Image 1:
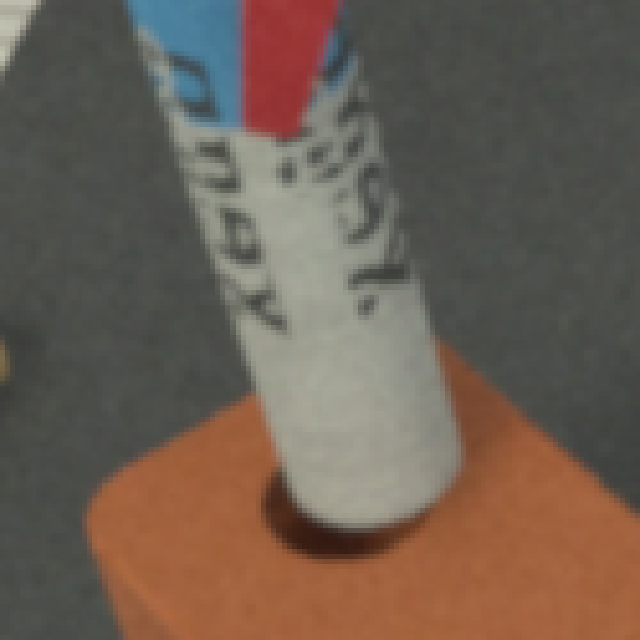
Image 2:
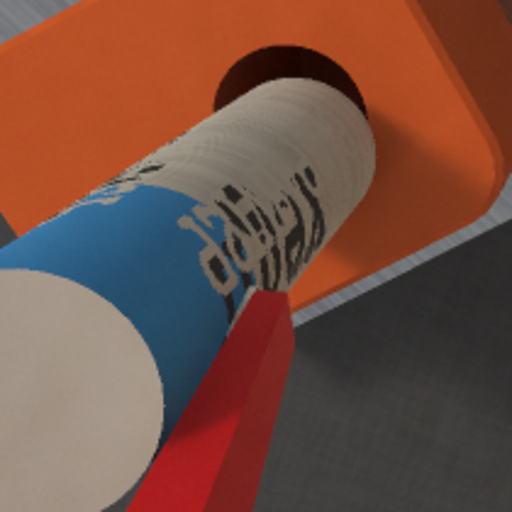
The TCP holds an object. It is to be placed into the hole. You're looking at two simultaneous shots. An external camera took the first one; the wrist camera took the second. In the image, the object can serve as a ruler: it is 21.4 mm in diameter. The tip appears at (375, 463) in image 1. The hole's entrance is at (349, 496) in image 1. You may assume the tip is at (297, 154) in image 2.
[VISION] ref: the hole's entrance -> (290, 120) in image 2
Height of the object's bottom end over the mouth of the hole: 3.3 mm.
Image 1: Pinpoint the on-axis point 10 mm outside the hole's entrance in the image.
(336, 442)

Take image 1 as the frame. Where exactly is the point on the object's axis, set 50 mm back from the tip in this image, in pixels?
(280, 149)

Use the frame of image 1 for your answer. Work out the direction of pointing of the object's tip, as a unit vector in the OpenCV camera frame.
[0.08, 0.68, 0.73]

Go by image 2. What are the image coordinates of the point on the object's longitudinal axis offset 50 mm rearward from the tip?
(181, 258)

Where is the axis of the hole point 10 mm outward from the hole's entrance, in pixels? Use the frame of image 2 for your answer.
(267, 139)

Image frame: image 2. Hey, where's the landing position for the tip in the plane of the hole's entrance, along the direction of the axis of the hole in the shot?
(304, 147)

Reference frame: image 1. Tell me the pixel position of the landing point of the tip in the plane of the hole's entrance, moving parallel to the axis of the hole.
(379, 480)

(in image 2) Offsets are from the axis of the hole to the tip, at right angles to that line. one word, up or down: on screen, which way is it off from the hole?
down

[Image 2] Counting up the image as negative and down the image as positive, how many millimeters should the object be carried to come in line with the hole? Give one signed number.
-4.0 mm

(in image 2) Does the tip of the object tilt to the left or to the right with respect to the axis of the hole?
left

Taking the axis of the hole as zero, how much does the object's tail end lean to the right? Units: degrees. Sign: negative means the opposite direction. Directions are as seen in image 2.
3

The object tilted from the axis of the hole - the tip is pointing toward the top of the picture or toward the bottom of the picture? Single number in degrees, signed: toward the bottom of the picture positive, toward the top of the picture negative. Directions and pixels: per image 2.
3

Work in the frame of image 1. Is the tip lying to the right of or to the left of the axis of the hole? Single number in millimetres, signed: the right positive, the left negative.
4.0
